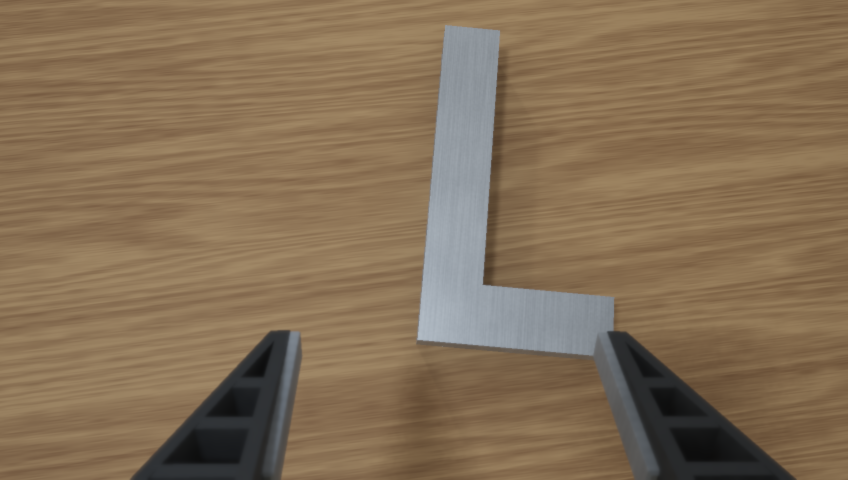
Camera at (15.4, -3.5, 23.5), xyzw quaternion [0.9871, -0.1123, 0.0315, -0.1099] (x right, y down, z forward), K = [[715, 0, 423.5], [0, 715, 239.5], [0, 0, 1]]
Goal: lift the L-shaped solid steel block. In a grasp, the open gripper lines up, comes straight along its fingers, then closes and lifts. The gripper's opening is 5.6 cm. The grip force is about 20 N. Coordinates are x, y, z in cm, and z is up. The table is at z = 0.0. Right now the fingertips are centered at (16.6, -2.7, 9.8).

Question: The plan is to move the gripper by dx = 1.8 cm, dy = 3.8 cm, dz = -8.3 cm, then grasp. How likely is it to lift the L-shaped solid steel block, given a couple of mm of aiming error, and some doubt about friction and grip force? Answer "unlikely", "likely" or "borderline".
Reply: likely

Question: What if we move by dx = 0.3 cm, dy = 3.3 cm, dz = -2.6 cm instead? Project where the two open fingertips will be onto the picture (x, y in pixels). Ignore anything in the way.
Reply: (300, 212) and (537, 214)

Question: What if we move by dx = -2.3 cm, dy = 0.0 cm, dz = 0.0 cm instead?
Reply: (177, 371) and (477, 371)

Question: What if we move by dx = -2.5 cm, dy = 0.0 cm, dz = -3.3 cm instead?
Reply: (213, 379) and (455, 379)
